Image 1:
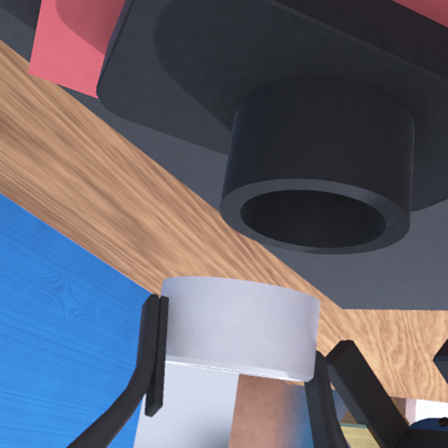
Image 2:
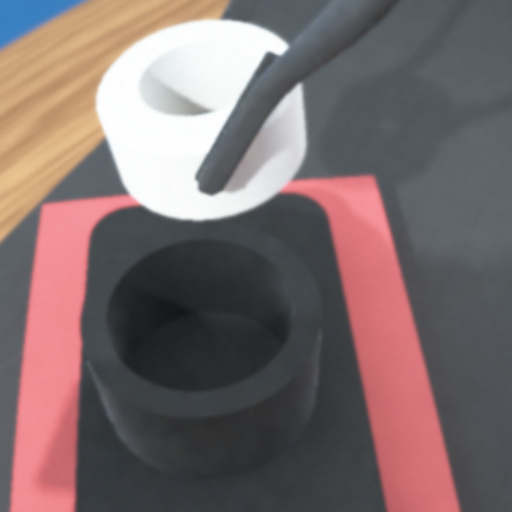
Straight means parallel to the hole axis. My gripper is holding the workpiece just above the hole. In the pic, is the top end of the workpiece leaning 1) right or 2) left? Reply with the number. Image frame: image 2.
2
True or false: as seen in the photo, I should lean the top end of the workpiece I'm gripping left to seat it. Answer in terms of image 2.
False
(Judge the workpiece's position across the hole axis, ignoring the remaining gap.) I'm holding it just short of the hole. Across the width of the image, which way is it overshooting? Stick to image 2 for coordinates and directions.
To the right.
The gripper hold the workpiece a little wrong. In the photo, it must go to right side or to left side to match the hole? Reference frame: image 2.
Left side
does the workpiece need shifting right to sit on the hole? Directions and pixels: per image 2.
no
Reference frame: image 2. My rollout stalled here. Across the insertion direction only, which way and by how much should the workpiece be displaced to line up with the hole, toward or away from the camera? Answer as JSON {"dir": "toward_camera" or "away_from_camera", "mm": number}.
{"dir": "toward_camera", "mm": 20.1}
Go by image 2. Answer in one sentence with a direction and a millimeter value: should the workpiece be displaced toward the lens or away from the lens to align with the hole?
It should be displaced 20.1 mm toward the lens.
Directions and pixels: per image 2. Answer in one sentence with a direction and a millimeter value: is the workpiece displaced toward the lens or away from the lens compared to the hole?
It is displaced 20.1 mm away from the lens.
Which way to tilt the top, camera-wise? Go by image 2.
Away from the camera.
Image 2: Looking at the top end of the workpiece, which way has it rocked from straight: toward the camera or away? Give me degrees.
Toward the camera, 3°
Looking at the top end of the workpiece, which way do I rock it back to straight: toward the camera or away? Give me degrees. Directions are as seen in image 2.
Away from the camera, 3°
